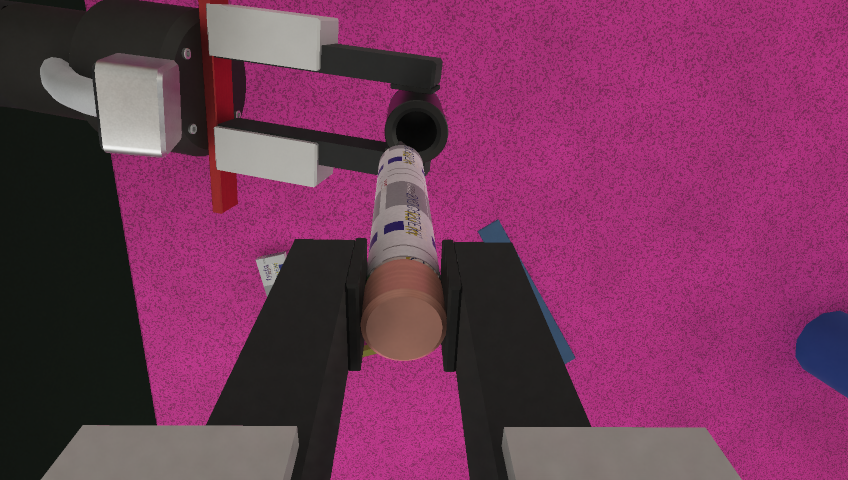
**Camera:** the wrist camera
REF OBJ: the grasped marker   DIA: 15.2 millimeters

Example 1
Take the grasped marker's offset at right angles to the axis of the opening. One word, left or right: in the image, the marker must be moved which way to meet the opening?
right
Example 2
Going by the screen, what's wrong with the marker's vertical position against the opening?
It's low
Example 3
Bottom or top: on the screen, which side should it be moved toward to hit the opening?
top
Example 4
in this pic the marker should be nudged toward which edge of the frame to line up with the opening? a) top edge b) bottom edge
a
